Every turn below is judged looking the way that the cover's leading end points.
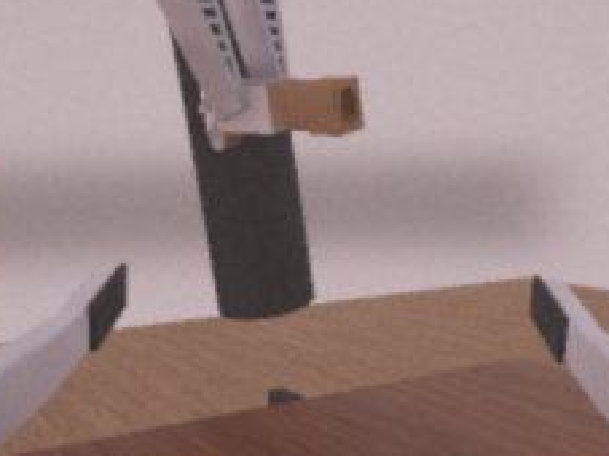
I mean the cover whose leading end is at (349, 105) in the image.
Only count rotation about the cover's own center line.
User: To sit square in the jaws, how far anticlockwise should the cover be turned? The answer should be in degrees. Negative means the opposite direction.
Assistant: 8.4
